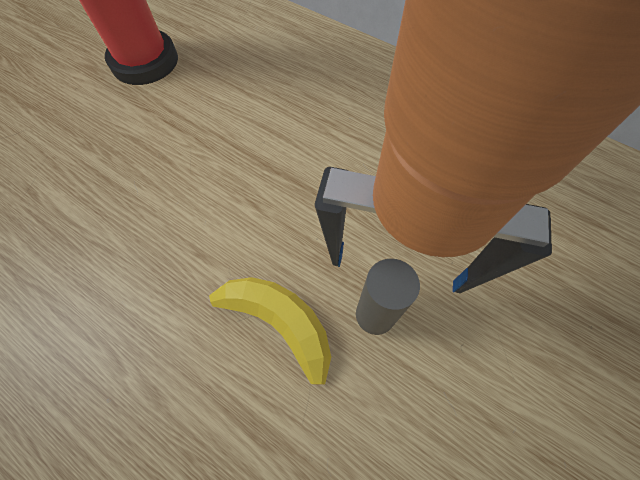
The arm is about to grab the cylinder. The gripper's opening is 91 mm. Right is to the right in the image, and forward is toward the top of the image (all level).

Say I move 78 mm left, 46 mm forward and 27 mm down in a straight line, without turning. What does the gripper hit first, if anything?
Nothing
